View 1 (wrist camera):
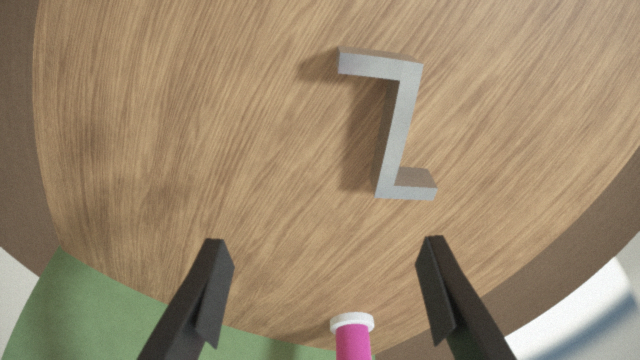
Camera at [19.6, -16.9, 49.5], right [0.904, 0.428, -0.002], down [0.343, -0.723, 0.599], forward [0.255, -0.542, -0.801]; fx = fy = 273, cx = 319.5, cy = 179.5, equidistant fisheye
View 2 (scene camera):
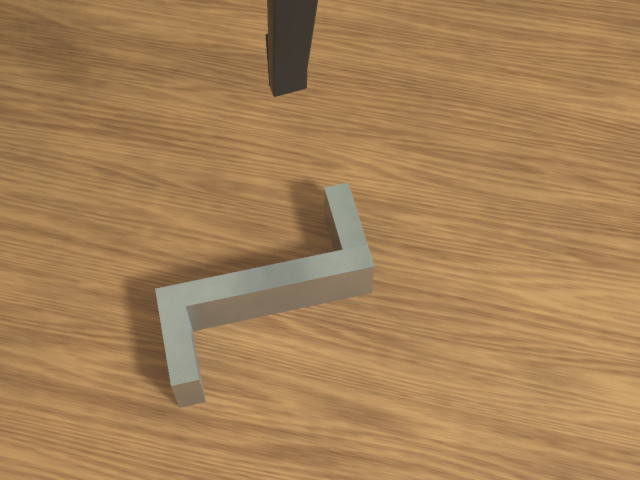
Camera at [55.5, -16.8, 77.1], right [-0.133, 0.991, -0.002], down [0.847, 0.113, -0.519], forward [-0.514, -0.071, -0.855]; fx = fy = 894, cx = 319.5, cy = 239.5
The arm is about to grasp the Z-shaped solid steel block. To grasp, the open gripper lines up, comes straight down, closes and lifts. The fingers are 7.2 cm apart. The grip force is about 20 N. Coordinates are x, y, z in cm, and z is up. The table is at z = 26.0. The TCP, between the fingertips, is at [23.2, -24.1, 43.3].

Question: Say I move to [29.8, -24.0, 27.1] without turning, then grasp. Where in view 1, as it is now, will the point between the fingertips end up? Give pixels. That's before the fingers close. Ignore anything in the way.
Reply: [387, 128]

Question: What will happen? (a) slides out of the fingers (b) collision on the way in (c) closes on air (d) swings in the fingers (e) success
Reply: e

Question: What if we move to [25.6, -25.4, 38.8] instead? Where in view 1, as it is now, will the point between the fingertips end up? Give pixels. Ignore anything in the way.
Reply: [353, 213]

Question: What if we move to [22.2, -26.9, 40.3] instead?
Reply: [281, 232]
